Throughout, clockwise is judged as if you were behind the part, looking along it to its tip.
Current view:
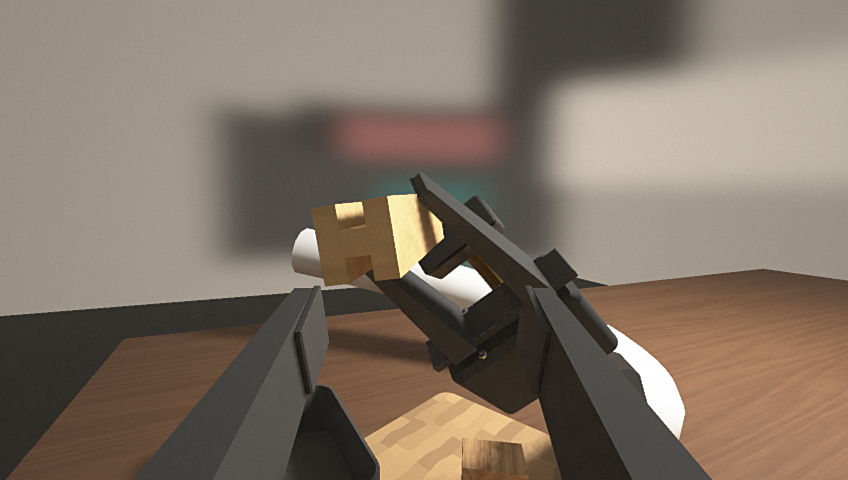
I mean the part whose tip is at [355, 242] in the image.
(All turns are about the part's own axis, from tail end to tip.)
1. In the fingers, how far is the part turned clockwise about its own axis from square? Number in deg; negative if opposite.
-30.6
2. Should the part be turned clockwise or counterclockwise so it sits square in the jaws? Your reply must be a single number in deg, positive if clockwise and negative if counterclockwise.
30.6
